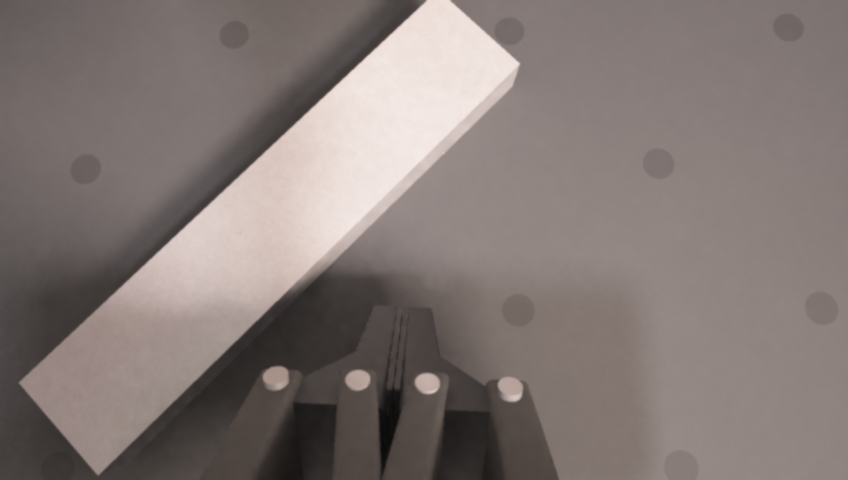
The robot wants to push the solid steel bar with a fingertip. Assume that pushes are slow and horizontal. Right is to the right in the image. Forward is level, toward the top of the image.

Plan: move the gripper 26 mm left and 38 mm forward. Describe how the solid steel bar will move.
It slides, and turns counterclockwise by about 15° (seen from above).

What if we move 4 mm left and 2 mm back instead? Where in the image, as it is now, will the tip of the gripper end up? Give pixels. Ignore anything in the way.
(387, 351)
